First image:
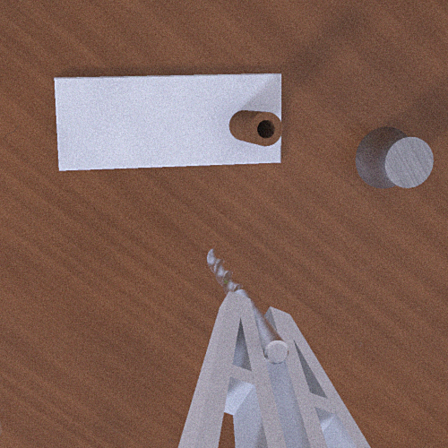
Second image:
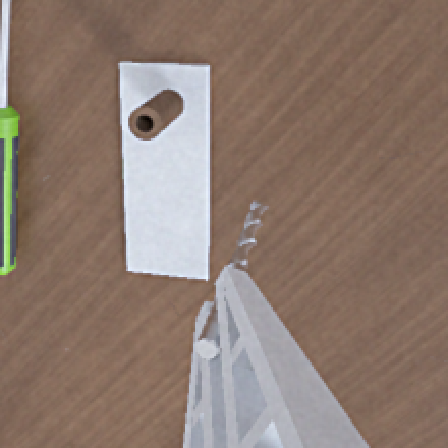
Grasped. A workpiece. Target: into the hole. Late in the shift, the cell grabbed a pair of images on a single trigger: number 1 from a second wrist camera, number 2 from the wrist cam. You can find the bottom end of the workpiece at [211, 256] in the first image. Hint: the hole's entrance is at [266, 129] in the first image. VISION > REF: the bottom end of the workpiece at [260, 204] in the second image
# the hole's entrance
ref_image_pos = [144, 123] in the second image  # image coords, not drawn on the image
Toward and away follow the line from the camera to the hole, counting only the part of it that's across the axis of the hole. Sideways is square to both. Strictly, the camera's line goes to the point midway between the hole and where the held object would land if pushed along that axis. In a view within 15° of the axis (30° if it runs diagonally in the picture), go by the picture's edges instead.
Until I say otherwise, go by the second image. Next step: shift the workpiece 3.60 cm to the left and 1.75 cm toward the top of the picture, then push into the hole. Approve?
Yes. It's already straight, so go ahead.
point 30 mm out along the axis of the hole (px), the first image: [299, 134]
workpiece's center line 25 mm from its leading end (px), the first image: [228, 280]
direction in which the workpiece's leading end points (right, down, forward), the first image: [-0.11, -0.19, 0.98]
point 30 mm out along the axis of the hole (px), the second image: [108, 152]
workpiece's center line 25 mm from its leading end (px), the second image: [246, 243]
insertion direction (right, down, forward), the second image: [0.31, -0.33, 0.89]
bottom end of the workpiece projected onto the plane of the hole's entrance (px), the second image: [265, 194]
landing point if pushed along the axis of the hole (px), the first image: [205, 249]
